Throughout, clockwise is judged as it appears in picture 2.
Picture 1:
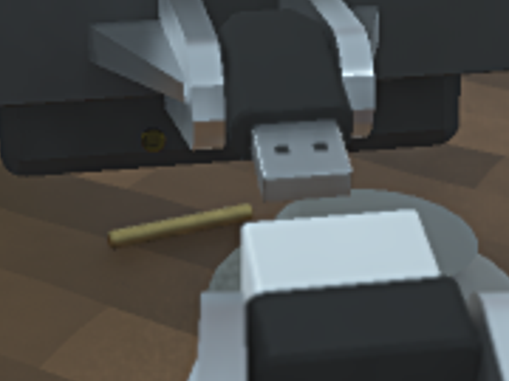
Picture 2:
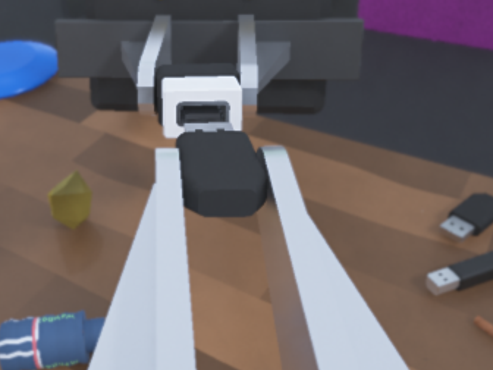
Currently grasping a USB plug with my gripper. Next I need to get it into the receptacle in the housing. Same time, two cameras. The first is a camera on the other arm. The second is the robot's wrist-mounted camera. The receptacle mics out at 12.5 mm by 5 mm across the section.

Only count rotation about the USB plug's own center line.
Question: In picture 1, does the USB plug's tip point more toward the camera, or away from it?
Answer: Toward

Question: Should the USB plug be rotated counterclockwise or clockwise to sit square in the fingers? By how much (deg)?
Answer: 0.0°
